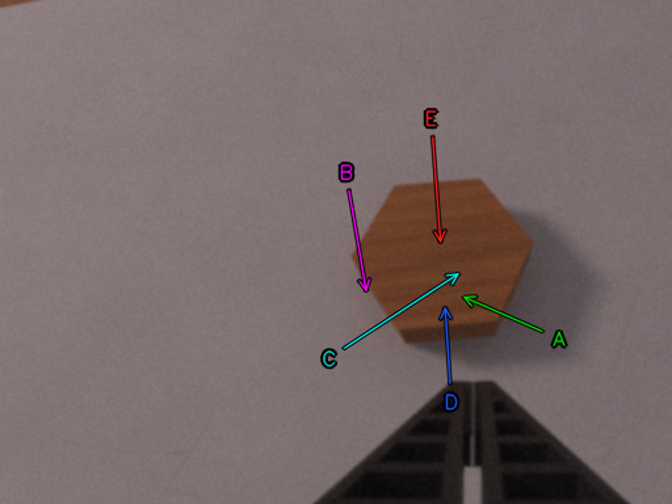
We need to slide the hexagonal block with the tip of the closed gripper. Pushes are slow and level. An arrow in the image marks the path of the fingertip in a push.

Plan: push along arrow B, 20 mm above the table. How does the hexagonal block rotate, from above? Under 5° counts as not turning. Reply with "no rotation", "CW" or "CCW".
CCW
